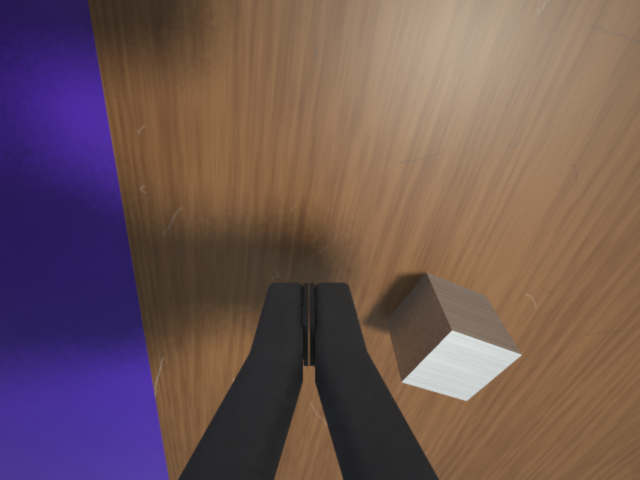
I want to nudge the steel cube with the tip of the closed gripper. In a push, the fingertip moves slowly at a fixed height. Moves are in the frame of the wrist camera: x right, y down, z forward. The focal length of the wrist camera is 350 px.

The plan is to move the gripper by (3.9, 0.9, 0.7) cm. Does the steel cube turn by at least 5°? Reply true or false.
true

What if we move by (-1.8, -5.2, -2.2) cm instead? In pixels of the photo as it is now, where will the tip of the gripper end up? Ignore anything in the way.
(222, 82)

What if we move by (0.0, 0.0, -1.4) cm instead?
(307, 313)

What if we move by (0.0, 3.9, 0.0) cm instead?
(309, 442)

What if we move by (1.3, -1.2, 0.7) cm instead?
(353, 259)
